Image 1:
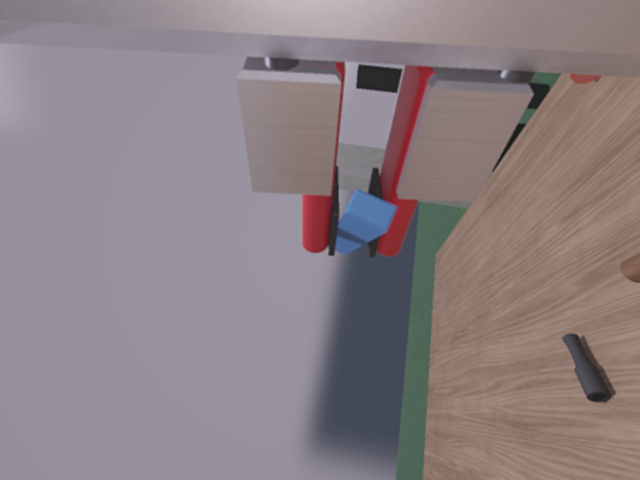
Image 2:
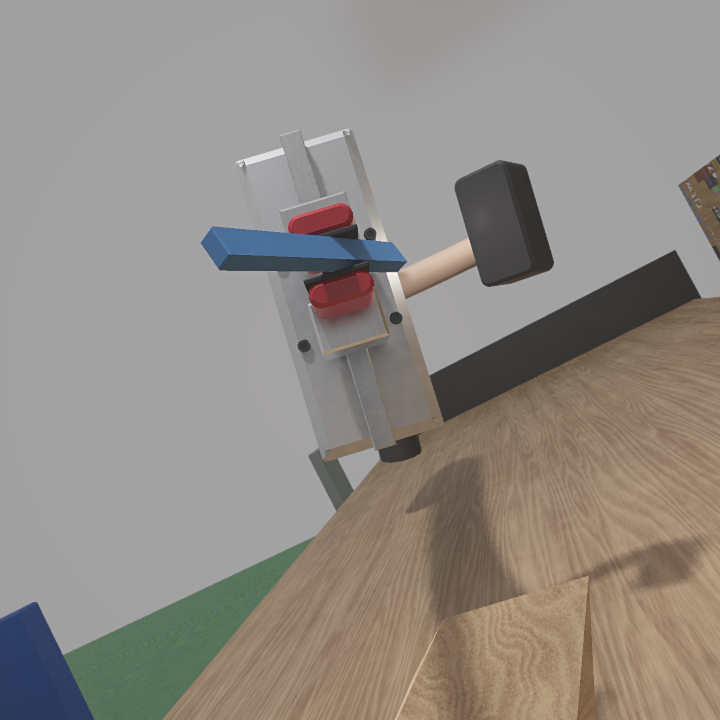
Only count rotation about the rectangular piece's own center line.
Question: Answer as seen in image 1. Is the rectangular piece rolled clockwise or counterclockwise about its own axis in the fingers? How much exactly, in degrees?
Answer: 22° clockwise
